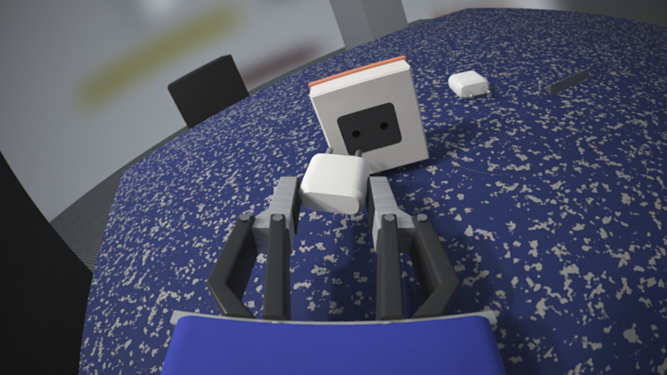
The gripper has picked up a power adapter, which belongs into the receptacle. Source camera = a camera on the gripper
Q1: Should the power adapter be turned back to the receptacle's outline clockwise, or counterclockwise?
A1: counterclockwise
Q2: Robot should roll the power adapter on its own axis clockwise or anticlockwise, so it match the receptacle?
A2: anticlockwise
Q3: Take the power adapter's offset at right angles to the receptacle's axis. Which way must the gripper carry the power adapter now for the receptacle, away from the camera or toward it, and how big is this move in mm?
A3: Toward the camera, 9.5 mm.
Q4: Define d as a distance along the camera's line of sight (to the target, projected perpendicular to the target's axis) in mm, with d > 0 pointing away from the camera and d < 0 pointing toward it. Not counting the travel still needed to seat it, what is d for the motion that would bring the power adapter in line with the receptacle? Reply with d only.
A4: -9.5
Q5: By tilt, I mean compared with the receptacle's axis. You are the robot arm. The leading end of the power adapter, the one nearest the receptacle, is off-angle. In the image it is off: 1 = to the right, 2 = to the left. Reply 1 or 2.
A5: 1
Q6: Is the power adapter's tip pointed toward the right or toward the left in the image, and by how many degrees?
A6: Toward the right, 11°
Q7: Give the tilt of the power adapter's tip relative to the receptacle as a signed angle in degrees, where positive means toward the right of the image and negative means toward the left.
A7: +11°
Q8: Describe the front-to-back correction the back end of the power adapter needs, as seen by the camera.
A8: Leaning toward the camera
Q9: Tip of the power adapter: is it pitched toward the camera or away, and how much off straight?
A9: Toward, 2°
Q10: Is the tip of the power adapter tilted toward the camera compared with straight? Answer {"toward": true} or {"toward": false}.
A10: {"toward": true}
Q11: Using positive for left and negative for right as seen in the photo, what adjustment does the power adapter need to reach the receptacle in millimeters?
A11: -18.5 mm
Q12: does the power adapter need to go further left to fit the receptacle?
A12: no
